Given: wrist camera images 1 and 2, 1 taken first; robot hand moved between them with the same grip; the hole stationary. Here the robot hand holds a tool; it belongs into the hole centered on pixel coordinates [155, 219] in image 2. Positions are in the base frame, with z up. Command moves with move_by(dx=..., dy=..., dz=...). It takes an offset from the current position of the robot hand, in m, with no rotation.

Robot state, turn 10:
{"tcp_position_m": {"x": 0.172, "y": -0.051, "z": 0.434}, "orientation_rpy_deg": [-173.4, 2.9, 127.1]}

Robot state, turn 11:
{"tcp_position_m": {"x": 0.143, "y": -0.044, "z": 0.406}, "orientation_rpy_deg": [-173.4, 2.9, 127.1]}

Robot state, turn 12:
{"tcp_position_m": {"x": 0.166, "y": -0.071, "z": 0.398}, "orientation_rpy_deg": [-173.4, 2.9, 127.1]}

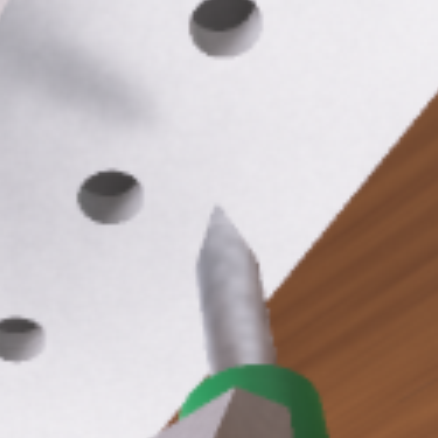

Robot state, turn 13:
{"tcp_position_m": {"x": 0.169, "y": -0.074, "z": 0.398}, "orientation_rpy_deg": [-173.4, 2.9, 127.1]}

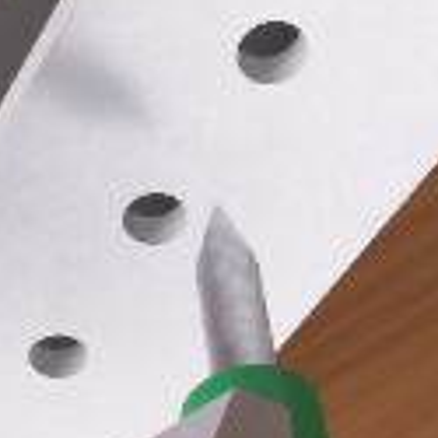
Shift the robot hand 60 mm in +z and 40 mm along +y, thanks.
move_by(dx=0.000, dy=0.040, dz=0.060)

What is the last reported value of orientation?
[-173.4, 2.9, 127.1]
